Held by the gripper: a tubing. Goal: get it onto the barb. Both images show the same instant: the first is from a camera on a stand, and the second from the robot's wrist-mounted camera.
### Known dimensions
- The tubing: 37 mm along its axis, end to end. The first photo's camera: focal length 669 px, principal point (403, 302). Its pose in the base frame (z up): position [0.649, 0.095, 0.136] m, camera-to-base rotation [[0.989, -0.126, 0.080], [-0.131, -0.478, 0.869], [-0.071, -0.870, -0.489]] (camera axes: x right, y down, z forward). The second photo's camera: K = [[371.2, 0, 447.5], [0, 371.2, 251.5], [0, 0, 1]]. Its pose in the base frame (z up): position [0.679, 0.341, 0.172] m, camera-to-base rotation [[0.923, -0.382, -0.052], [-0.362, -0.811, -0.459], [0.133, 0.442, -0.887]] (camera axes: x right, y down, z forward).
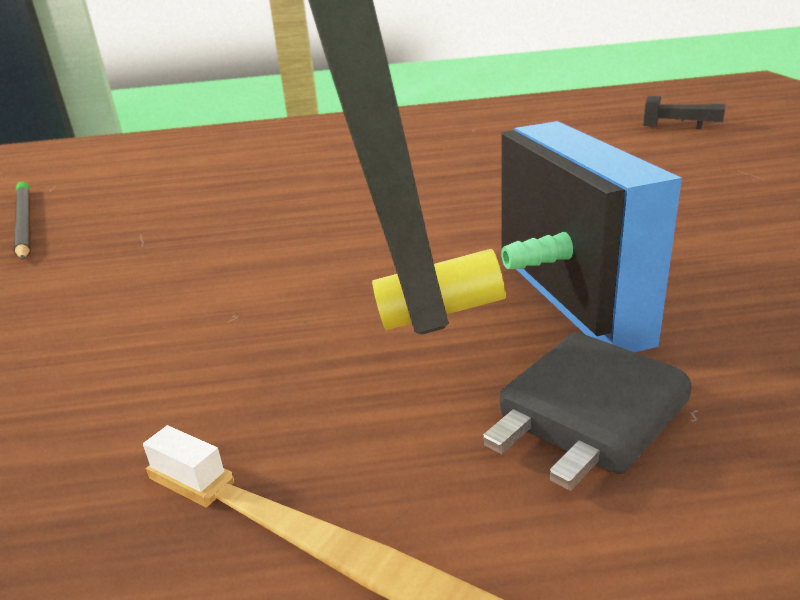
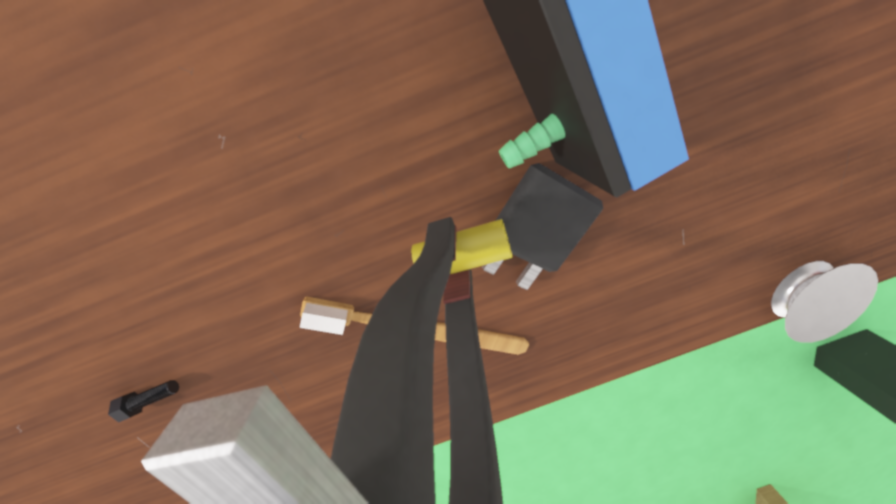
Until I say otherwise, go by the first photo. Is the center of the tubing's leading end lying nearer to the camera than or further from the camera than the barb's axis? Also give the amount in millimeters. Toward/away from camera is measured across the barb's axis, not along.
26 mm nearer
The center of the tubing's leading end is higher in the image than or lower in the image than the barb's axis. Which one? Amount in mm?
4 mm lower
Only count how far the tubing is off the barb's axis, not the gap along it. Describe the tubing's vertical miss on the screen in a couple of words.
Too far down
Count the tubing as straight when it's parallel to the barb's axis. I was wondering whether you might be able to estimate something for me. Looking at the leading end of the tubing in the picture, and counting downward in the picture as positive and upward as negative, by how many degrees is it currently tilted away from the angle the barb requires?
-3°
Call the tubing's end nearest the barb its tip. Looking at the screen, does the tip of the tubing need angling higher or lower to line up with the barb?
Lower
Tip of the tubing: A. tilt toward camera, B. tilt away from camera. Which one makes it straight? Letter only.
B
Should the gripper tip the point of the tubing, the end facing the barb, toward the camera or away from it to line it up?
Away from it
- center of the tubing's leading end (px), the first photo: (498, 273)
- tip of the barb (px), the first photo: (506, 257)
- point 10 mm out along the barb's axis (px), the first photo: (479, 263)
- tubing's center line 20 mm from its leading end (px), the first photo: (434, 290)
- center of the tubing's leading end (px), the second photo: (507, 238)
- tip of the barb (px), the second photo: (504, 159)
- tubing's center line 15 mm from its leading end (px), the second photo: (470, 248)
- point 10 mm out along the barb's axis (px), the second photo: (481, 173)
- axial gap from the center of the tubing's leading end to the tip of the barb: 14 mm
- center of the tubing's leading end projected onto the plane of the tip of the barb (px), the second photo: (538, 219)
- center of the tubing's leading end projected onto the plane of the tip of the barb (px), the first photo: (541, 264)
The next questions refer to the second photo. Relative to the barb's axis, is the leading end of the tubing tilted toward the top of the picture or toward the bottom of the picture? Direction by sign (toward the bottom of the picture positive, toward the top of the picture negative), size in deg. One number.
15
